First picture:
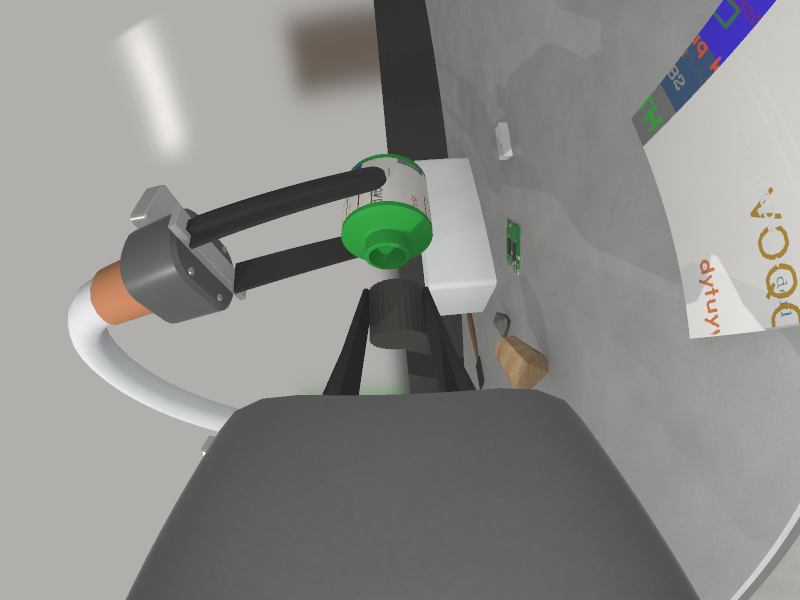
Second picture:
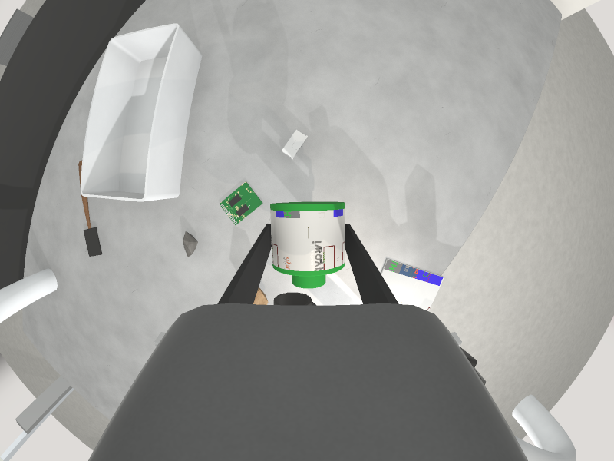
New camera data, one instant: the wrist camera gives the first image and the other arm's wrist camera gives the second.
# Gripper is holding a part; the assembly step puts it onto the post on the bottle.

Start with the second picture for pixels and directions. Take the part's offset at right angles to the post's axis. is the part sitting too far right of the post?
no
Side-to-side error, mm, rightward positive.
-12.6 mm
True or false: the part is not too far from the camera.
False
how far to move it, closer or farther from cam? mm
closer, 3.0 mm
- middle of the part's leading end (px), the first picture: [395, 292]
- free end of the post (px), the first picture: [387, 257]
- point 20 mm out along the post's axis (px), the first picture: [387, 289]
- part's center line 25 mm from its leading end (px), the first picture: [398, 334]
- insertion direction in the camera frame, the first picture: [-0.04, -0.87, 0.49]
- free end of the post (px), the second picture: [309, 282]
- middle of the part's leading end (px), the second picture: [292, 299]
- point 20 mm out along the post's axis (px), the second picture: [309, 307]
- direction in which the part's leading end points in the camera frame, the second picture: [0.01, -0.99, -0.16]
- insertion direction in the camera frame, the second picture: [-0.02, -0.99, -0.13]
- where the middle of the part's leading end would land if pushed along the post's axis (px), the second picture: [292, 281]
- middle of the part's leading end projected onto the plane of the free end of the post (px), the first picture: [394, 269]
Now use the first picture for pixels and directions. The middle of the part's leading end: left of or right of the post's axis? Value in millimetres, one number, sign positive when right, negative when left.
3.9
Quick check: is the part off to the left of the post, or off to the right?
It's off to the right.
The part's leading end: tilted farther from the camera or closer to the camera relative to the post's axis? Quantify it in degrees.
closer, 1°
